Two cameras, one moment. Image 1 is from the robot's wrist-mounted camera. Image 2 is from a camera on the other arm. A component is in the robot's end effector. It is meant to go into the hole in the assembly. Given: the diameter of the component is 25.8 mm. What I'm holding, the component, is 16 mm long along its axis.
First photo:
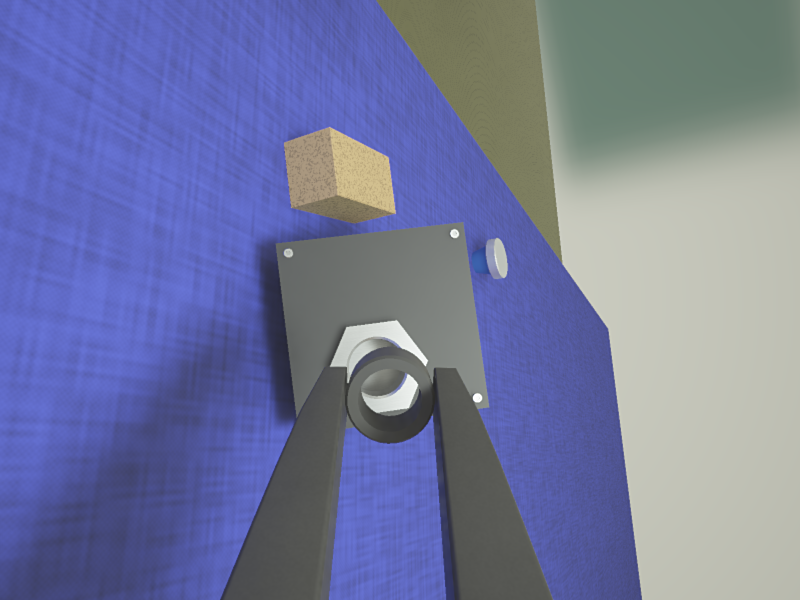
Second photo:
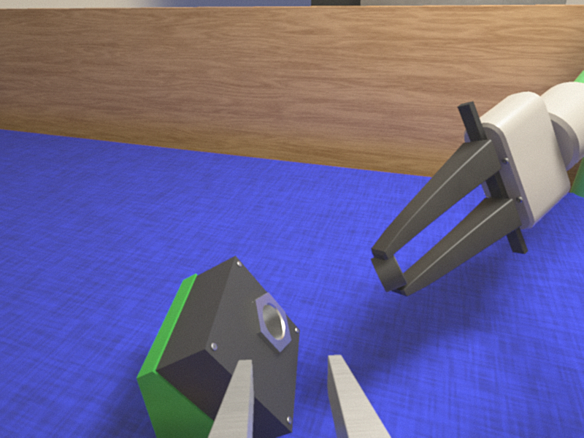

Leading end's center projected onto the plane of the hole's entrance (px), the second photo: (274, 320)
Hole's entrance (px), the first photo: (377, 367)
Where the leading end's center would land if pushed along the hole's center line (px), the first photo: (376, 370)
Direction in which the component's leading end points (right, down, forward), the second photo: [-0.88, 0.43, 0.18]
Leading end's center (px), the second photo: (378, 275)
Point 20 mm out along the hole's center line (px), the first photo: (379, 370)
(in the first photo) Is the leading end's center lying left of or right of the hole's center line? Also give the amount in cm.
0.1 cm left
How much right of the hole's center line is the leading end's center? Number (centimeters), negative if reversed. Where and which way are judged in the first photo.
-0.1
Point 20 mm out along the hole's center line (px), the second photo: (295, 311)
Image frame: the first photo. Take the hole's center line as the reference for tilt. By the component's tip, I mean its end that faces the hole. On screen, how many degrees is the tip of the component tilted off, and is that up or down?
8°, up
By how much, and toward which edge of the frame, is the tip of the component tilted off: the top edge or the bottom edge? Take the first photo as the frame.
8° toward the top edge
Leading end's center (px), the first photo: (390, 387)
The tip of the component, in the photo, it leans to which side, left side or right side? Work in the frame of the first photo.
right
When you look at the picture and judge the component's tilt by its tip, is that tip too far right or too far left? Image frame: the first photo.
The tip is too far right.
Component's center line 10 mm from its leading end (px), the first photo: (390, 395)
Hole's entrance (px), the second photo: (274, 320)
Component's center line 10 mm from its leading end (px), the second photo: (391, 269)
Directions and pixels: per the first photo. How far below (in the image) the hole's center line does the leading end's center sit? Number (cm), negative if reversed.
0.1
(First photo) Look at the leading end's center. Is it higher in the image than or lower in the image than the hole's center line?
Lower
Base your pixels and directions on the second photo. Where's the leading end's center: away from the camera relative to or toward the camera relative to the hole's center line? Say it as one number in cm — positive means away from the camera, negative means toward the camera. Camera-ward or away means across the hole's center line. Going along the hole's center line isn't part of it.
0.1
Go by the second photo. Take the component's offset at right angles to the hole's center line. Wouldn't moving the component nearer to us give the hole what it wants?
Yes
